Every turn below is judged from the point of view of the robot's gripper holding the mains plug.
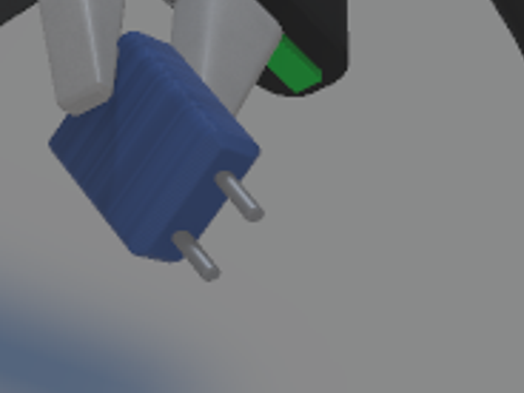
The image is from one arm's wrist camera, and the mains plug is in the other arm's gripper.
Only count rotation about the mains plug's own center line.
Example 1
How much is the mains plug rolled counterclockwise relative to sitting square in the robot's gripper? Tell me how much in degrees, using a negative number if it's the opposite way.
-17
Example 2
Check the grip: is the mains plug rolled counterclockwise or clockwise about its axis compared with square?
Clockwise
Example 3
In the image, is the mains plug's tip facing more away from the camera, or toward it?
Toward
